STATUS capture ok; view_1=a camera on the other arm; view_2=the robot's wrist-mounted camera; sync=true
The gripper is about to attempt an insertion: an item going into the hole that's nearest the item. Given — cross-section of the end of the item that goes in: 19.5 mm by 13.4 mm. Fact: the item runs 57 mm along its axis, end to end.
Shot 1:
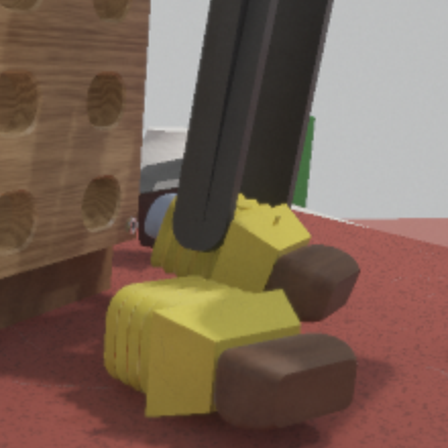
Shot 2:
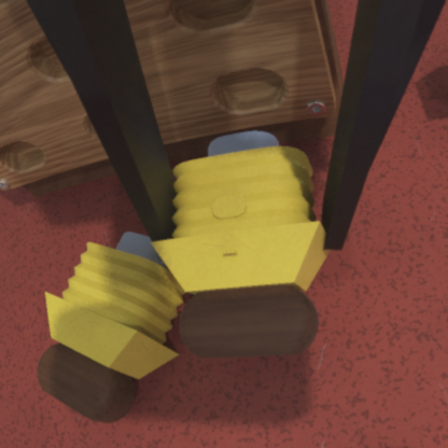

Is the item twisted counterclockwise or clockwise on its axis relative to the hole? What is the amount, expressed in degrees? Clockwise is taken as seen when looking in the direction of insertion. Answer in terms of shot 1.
0.6° clockwise
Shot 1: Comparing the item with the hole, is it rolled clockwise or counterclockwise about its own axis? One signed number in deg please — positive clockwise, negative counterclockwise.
0.6
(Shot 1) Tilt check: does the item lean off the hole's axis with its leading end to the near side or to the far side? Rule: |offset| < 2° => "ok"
Near side
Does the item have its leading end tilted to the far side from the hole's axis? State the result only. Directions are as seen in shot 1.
No
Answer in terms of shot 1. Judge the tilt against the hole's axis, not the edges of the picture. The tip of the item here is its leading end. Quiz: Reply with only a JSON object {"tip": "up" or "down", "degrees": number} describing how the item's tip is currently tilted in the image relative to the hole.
{"tip": "up", "degrees": 14.9}
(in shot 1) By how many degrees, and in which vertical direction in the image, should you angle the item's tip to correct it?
14.9° down
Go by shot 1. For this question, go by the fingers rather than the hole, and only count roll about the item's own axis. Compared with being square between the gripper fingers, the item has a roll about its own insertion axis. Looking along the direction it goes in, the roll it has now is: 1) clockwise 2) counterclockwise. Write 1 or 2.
2
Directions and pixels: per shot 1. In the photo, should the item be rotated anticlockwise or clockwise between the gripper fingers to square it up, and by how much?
It should be rotated 13.7° clockwise between the fingers.
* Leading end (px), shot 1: (160, 213)
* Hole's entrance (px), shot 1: (101, 203)
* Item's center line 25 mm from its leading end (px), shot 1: (234, 246)
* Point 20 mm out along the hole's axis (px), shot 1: (157, 211)
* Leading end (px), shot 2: (243, 143)
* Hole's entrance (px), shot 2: (248, 92)
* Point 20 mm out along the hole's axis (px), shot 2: (243, 139)
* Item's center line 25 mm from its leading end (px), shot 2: (245, 230)
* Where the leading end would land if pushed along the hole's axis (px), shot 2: (248, 93)
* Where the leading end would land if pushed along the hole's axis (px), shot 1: (101, 205)
